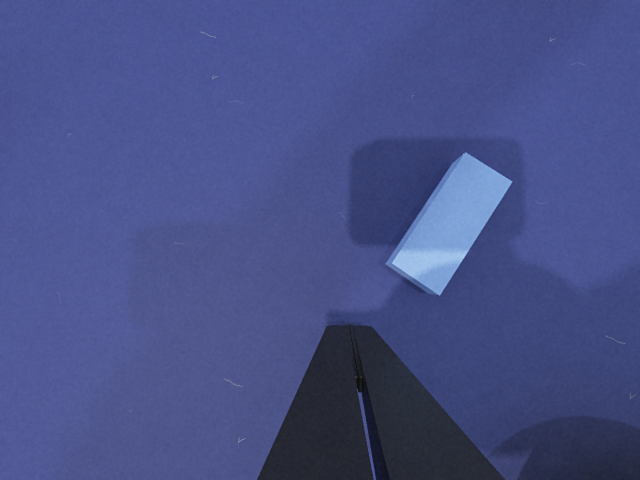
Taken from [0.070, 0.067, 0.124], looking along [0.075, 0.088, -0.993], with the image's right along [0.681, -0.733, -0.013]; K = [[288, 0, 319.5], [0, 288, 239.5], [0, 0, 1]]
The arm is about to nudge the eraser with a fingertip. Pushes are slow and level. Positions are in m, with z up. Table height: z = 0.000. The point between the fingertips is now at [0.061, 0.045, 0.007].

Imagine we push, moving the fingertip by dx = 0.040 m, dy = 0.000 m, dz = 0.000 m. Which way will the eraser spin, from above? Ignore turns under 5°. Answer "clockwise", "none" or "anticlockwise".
none
